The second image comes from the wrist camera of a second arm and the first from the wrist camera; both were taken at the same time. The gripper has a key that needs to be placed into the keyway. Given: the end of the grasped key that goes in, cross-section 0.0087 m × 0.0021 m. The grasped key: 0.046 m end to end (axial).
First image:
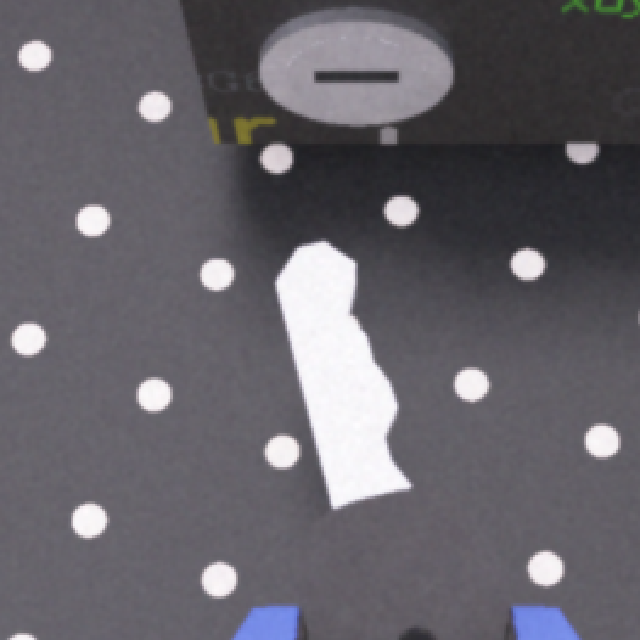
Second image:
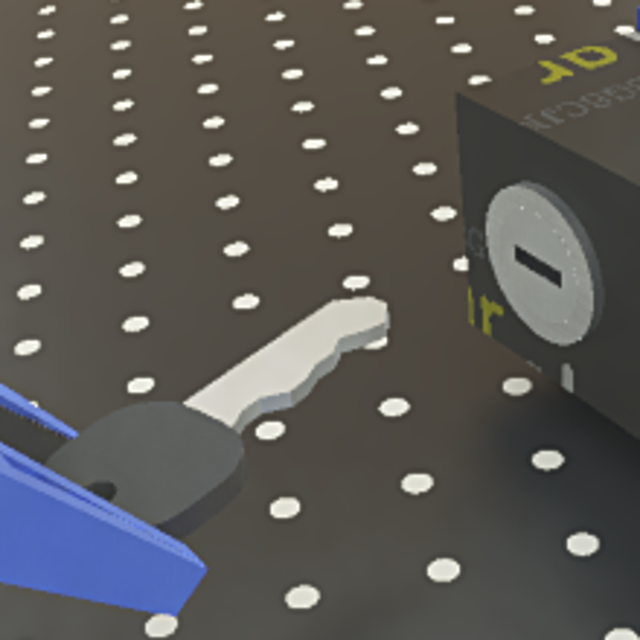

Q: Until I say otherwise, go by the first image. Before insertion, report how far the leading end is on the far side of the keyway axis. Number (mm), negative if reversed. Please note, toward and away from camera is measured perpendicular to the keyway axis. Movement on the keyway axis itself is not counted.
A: 0
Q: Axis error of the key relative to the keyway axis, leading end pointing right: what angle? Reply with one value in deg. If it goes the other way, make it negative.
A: -14
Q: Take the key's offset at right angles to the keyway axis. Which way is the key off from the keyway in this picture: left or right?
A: left
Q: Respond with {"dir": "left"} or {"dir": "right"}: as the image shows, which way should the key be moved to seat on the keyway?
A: {"dir": "right"}
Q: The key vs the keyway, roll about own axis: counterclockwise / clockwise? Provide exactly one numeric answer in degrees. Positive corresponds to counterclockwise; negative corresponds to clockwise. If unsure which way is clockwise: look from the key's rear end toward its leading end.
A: 0
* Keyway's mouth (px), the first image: (356, 76)
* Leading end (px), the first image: (311, 249)
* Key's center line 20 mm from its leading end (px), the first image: (359, 431)
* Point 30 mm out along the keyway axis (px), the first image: (354, 345)
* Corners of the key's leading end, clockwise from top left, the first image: (298, 248), (323, 242), (324, 250), (300, 256)
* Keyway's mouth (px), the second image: (538, 266)
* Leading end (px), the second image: (378, 307)
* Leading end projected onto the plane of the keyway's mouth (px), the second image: (514, 249)
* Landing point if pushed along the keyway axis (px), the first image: (314, 74)
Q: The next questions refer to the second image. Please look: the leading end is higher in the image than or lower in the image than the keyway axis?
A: Higher
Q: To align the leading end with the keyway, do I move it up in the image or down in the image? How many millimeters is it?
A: 3 mm down
